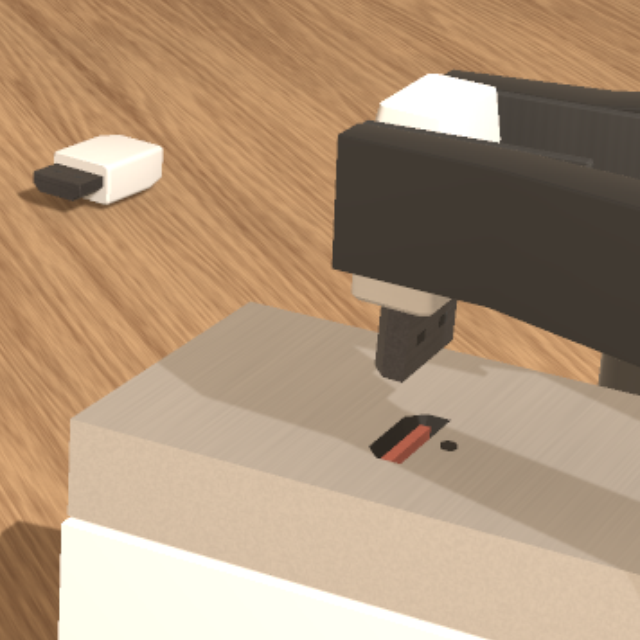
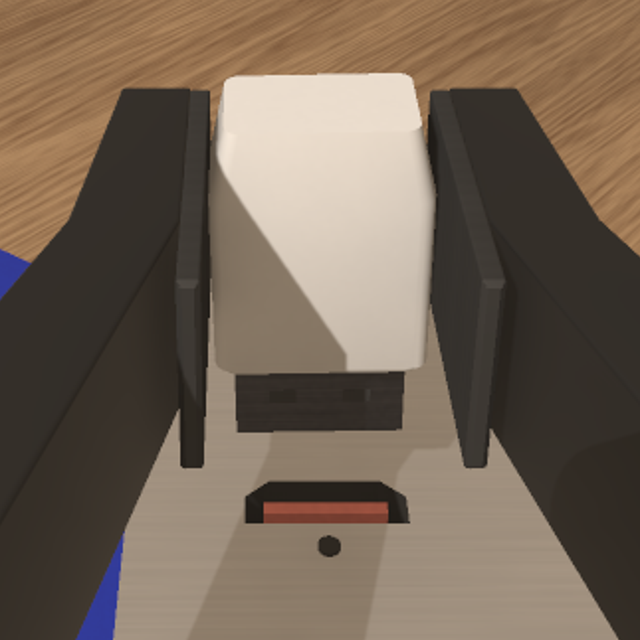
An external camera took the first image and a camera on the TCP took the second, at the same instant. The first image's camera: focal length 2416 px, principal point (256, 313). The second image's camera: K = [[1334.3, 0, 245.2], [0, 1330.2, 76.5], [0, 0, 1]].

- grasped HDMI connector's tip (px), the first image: (410, 357)
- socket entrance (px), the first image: (406, 436)
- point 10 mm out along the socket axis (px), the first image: (413, 357)
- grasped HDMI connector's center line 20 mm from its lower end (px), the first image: (428, 194)
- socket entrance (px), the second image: (325, 501)
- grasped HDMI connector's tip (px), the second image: (317, 414)
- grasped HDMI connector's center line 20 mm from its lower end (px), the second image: (319, 227)
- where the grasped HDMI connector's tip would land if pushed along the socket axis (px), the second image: (315, 501)
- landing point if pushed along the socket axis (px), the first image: (403, 439)
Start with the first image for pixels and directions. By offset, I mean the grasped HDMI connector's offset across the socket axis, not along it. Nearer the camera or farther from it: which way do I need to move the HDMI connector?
Farther from it.
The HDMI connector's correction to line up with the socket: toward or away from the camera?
Away
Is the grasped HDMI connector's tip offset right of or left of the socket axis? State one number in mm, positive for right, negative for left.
-0.3
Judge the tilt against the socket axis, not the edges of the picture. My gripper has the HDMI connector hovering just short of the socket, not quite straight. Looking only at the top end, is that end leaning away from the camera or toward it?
Toward the camera.
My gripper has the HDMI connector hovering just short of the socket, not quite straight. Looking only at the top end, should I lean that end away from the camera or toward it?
Away from the camera.
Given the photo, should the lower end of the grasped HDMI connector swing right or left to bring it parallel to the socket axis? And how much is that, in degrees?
1 degree right
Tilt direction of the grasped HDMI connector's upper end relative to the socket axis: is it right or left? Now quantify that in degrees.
1 degree right
